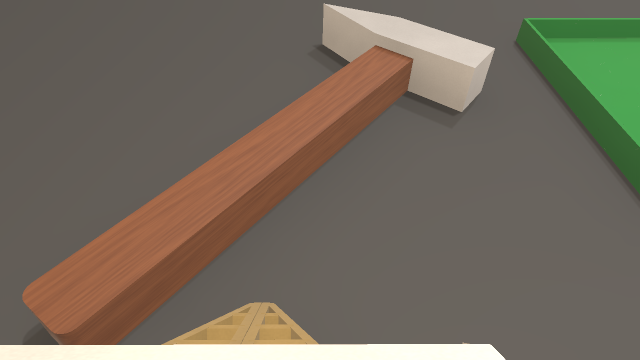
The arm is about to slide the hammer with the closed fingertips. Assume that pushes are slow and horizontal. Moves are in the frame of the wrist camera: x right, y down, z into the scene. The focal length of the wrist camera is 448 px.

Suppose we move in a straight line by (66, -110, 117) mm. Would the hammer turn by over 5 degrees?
Yes

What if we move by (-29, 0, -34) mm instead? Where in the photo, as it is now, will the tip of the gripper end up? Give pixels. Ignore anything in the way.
(143, 348)

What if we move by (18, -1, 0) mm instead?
(311, 309)
